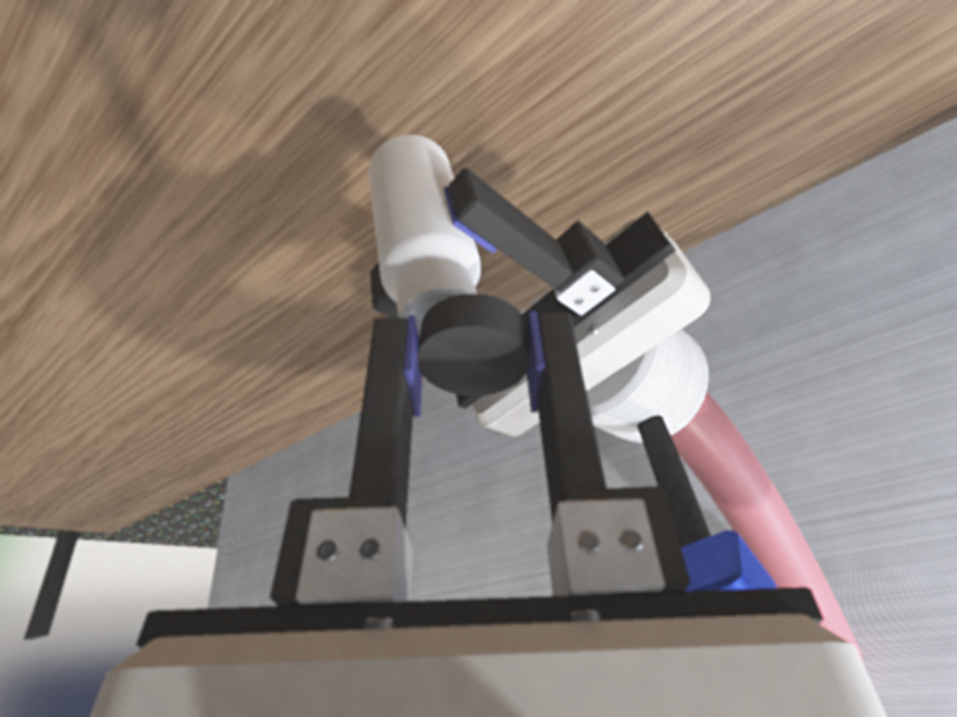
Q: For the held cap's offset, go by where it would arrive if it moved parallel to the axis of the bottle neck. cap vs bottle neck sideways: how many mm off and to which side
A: 8.8 mm, right
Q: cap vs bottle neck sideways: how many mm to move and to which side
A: 8.8 mm, left
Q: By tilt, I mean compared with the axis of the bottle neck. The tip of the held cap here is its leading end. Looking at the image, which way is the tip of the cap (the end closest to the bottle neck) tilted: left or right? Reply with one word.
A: right
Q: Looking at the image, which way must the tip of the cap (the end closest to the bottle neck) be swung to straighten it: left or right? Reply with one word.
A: left
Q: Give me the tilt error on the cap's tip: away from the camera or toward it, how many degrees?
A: Away from the camera, 2°
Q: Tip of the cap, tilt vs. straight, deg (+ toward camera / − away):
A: -2°
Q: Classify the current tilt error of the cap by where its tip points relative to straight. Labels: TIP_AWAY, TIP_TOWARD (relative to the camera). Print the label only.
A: TIP_AWAY
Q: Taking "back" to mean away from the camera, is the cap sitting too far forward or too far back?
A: too far forward
